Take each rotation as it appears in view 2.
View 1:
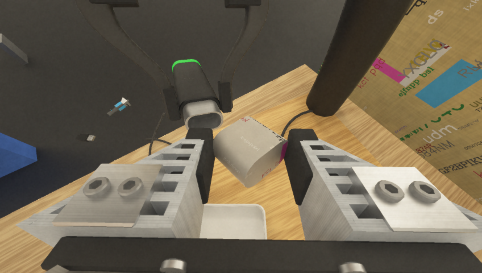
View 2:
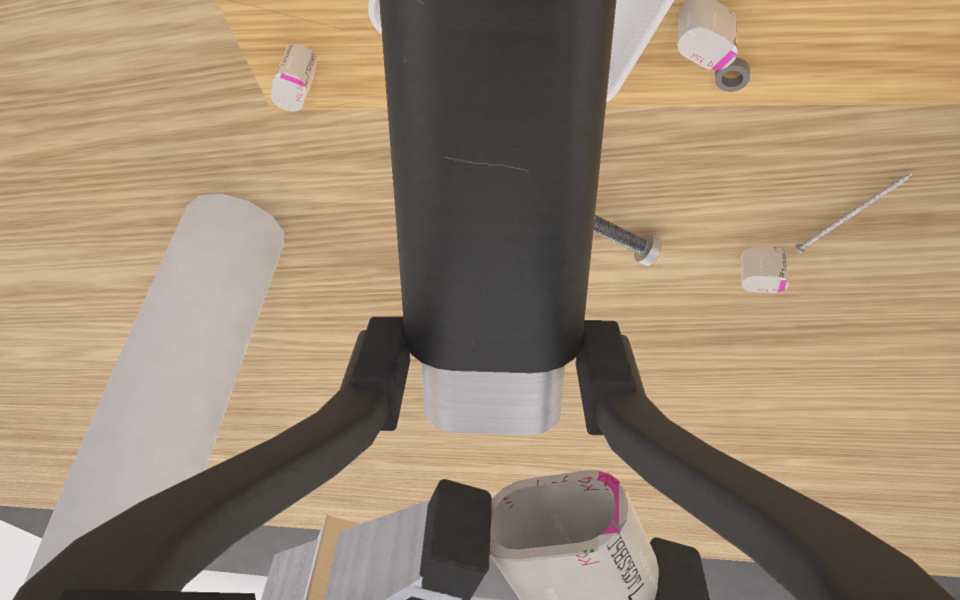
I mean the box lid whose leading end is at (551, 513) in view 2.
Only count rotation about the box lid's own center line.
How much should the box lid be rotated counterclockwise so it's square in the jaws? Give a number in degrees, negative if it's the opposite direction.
4
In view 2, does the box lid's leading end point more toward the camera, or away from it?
toward
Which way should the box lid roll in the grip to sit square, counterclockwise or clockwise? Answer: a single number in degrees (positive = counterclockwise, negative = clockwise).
4
